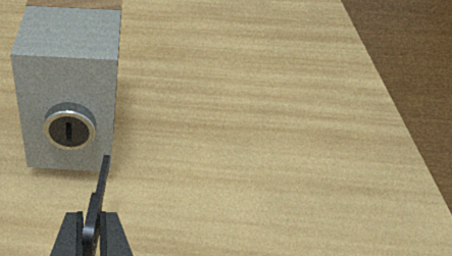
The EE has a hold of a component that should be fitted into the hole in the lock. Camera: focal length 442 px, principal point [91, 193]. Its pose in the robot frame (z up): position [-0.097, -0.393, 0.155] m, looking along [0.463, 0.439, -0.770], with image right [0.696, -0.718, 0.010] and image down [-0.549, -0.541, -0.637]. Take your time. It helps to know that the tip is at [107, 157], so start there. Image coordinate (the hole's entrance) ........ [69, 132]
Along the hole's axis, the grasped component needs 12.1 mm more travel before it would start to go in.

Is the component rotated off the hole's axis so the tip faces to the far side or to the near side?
Near side
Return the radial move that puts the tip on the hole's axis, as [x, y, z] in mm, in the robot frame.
[-9.3, 11.2, -0.4]
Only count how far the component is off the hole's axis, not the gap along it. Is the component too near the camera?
Yes
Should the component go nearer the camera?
No
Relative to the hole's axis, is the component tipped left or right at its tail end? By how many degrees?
Left, 5.7°
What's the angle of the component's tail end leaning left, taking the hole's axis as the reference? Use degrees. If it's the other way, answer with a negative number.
5.7
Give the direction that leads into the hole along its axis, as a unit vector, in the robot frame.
[0.77, 0.64, 0.00]
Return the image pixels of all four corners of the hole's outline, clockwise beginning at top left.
[65, 122], [71, 122], [72, 141], [66, 141]
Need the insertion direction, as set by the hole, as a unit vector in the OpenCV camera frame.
[0.07, -0.77, 0.64]
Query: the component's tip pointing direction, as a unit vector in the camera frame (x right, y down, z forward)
[0.18, -0.77, 0.61]
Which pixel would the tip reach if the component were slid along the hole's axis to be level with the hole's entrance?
[109, 133]
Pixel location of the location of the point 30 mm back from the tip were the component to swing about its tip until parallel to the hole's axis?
[102, 229]
